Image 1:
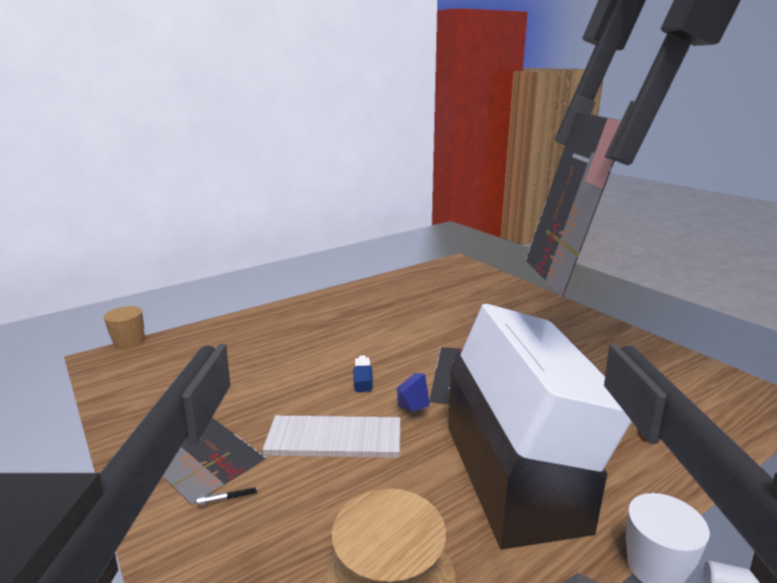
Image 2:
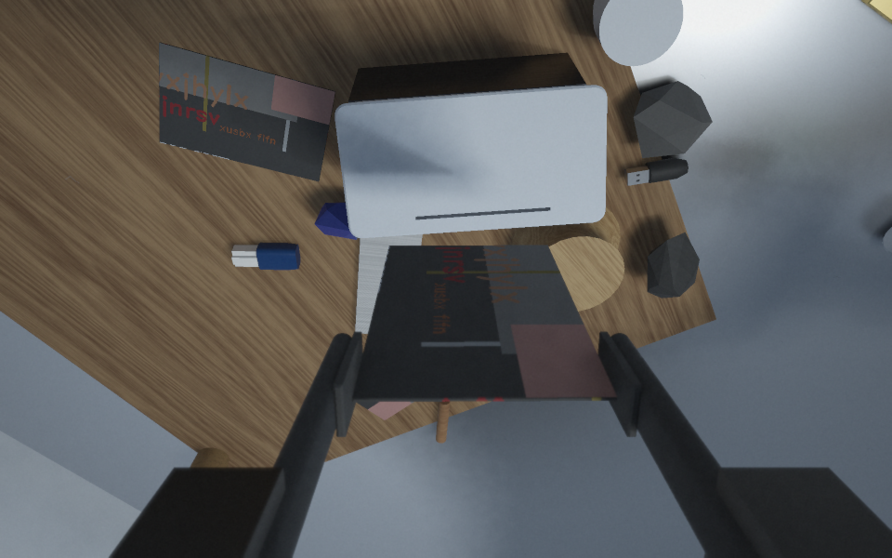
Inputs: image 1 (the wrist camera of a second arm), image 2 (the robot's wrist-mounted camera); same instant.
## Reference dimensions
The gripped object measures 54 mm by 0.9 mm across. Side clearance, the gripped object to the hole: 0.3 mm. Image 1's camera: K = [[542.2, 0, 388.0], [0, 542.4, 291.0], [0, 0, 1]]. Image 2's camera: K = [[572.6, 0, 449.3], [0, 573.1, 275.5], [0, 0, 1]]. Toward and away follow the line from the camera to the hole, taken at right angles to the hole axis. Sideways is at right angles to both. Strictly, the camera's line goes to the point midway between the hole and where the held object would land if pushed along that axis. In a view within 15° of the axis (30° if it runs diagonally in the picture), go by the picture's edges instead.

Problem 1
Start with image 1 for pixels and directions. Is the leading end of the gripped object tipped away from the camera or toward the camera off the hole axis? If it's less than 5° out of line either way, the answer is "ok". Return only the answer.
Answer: ok
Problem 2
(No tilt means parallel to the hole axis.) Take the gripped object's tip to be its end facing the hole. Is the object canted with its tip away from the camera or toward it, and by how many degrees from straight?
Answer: Tip away from the camera, 3°
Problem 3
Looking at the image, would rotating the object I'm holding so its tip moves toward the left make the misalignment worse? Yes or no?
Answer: No
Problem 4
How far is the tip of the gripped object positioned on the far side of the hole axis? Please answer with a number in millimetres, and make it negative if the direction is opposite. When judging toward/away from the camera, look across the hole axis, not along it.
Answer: 4.6
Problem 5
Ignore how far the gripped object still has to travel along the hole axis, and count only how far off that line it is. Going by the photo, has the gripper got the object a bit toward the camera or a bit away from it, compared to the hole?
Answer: A bit away from the camera, 4.6 mm.
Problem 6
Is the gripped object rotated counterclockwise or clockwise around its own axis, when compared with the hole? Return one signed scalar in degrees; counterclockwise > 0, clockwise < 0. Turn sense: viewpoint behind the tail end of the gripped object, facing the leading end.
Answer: -4
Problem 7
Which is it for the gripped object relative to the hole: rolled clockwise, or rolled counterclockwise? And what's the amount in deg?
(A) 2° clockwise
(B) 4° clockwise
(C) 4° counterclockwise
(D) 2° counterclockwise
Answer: B
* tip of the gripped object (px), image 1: [542, 277]
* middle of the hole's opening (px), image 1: [523, 345]
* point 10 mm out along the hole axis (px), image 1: [530, 329]
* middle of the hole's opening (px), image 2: [482, 213]
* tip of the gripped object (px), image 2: [468, 246]
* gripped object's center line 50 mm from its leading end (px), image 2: [475, 316]
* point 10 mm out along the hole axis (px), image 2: [484, 219]
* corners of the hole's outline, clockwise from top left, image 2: [417, 216], [548, 207], [548, 210], [417, 219]
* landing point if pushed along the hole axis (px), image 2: [465, 221]
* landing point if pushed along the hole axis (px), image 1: [514, 338]
